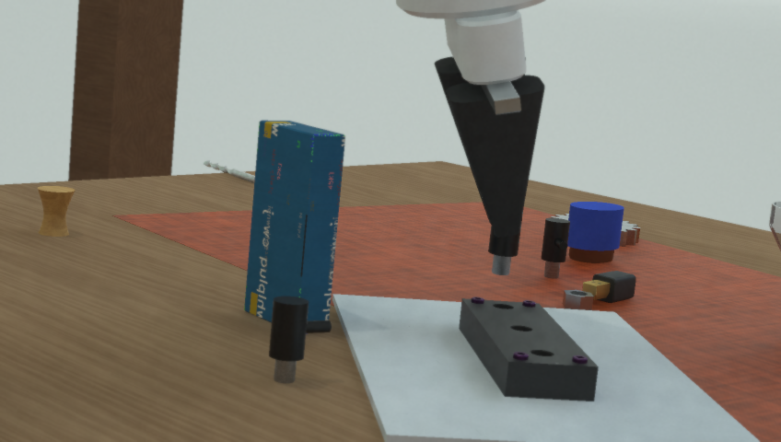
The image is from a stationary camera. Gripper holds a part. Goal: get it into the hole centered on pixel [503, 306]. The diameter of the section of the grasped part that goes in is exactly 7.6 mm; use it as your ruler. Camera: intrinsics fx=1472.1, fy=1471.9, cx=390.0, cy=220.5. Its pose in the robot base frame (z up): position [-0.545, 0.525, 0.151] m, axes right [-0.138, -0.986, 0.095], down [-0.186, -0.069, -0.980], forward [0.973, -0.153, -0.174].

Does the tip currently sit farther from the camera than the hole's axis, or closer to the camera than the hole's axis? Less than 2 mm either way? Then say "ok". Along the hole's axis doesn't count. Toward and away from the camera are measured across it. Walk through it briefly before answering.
Tip at (500,273), hole at (503,306)
Gap along the axis ≈ 9.4 mm
Pushed straight in, it lands at (498,294)
Its miss has a component of 11.1 px farther from the camera
Scale that way ≈ 0.53 px/mm
Offset = 11.1 / 0.53 = 20.9 mm
=> Farther
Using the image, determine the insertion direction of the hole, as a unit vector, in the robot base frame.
[0.00, 0.00, -1.00]
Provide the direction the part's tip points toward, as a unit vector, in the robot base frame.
[0.06, 0.00, -1.00]
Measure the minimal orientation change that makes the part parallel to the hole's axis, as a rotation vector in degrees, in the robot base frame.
[0, 3, 0]
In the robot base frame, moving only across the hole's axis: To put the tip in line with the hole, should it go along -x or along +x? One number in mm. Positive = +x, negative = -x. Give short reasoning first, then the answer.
Move right ≈ 2.7 mm, along [-0.24, -0.97, 0.00]
Move farther from the camera ≈ -21.2 mm, along [0.97, -0.24, 0.00]
x: 2.7 × -0.24 + -21.2 × 0.97 = -21.2 mm
=> -21.2
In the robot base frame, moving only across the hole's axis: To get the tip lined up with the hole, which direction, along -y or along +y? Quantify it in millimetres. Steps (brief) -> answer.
Move right ≈ 2.7 mm, along [-0.24, -0.97, 0.00]
Move farther from the camera ≈ -21.2 mm, along [0.97, -0.24, 0.00]
y: 2.7 × -0.97 + -21.2 × -0.24 = 2.5 mm
=> 2.5 mm +y
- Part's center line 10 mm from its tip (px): (503,250)
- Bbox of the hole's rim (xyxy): [493, 304, 512, 308]
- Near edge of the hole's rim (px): (503,308)
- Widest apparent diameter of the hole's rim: 20 px
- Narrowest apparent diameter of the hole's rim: 4 px
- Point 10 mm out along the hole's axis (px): (505,282)
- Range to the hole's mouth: 60.7 cm
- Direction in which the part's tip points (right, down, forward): [-0.10, 0.97, 0.23]
